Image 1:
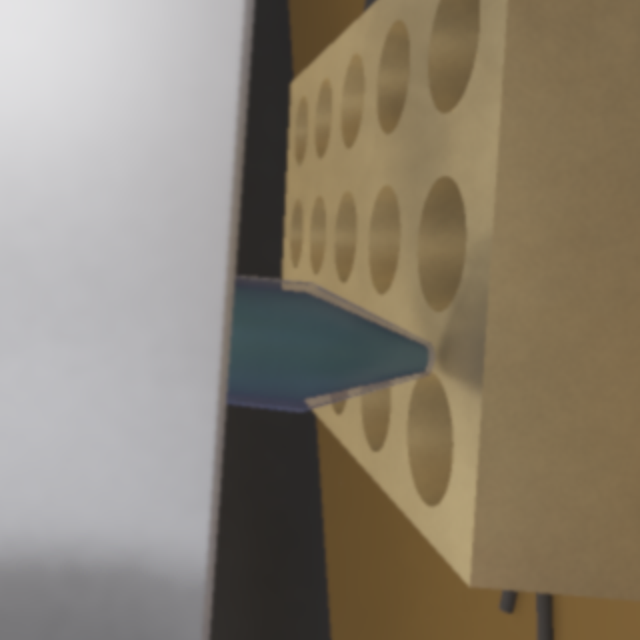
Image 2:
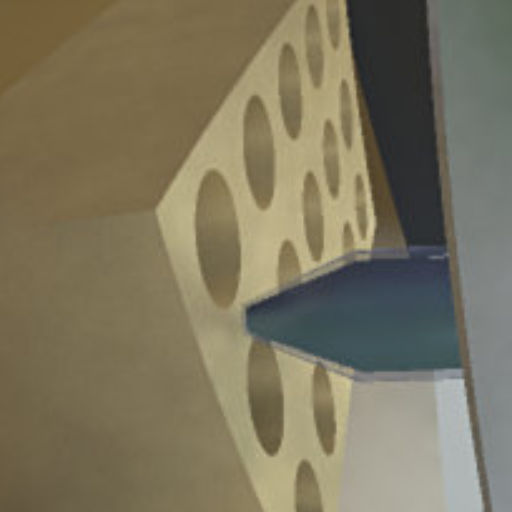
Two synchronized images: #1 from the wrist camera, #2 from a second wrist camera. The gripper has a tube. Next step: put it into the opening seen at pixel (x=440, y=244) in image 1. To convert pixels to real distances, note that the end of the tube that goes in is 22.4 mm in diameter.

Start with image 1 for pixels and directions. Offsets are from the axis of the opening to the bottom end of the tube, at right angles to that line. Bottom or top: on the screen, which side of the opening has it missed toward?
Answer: bottom
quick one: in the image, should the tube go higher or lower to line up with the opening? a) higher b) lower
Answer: a
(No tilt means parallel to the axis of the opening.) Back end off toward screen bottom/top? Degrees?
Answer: Toward screen top, 3°
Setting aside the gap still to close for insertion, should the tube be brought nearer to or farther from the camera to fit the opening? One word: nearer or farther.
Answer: farther
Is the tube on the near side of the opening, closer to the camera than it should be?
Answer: Yes
